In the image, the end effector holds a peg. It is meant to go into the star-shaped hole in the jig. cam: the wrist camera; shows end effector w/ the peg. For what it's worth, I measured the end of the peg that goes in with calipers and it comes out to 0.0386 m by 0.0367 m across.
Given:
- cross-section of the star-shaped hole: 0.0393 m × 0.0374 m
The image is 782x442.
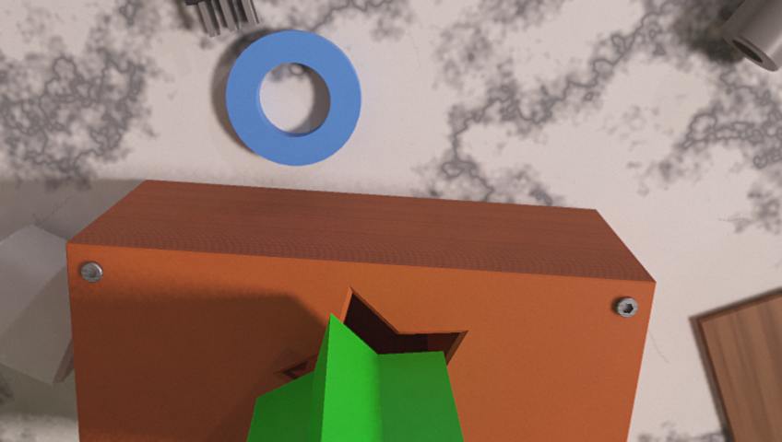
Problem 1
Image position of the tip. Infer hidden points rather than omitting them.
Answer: [357, 398]

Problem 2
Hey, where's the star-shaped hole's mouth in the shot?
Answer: [377, 380]

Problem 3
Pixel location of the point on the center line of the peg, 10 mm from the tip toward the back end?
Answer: [357, 425]

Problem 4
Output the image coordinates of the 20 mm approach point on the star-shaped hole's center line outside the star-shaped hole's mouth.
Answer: [373, 434]

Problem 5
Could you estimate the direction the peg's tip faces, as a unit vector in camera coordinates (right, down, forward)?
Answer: [-0.04, -0.30, 0.95]

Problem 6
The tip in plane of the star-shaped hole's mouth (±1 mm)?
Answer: No

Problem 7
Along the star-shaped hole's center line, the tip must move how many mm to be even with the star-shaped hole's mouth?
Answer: 7.1 mm

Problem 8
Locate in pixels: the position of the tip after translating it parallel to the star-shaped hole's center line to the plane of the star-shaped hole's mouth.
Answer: [359, 380]

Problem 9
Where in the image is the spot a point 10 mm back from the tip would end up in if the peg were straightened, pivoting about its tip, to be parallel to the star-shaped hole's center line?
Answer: [354, 425]

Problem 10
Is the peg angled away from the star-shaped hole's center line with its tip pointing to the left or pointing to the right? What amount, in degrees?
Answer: 3° left

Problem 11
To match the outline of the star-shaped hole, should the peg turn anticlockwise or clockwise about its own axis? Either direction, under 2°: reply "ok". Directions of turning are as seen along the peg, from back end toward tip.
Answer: ok

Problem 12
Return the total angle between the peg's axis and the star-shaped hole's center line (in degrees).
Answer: 3
